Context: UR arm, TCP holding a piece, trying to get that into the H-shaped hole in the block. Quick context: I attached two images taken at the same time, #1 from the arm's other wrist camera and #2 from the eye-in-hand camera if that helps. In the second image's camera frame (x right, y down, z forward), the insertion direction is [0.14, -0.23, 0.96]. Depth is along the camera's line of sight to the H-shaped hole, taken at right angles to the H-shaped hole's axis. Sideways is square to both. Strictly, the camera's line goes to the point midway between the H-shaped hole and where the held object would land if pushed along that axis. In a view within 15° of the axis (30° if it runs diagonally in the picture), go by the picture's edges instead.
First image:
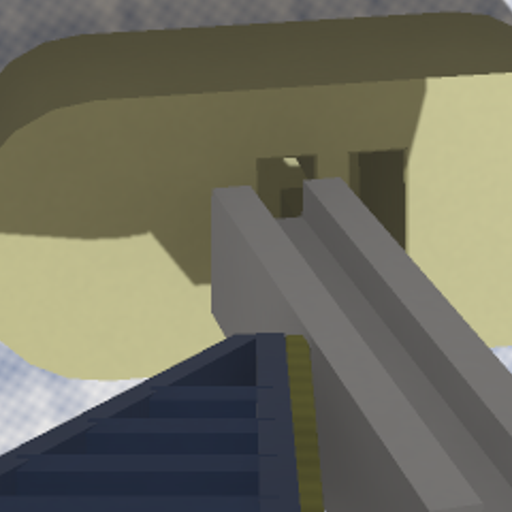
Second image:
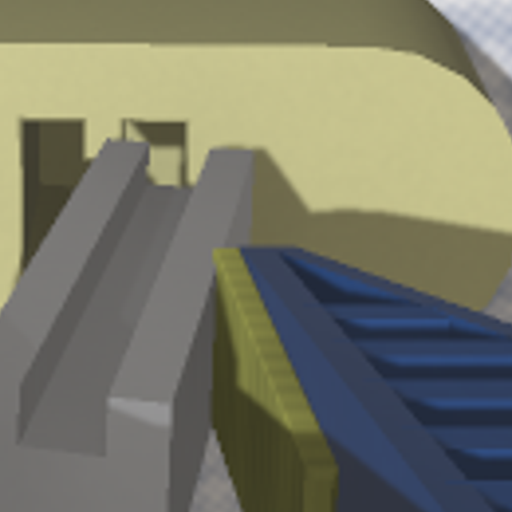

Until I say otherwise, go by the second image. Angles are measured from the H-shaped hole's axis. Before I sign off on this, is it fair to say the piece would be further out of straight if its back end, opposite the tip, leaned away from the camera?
No
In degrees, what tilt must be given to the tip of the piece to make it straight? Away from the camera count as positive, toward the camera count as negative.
-4°
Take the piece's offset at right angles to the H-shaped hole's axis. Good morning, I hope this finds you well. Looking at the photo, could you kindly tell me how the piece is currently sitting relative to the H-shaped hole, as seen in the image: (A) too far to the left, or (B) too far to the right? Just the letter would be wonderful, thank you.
B
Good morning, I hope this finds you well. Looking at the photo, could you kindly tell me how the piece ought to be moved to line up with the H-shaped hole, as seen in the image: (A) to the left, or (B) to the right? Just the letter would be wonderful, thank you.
A
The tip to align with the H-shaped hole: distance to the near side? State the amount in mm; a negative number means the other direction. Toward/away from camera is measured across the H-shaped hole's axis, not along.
-0.3
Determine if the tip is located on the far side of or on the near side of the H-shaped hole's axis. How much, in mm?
0.3 mm to the near side
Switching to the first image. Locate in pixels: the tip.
(275, 244)
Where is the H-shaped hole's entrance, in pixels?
(333, 225)
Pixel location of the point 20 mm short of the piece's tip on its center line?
(359, 363)
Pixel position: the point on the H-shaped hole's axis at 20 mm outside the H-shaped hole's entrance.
(389, 323)
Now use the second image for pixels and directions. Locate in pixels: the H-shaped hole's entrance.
(104, 199)
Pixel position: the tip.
(177, 215)
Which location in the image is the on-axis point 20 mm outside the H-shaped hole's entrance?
(92, 313)
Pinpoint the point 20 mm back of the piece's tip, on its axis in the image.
(136, 312)
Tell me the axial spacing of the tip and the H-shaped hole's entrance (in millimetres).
3.0
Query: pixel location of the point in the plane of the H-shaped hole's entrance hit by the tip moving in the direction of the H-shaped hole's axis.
(177, 200)
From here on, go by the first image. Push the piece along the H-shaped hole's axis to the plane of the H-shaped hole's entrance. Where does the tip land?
(269, 231)
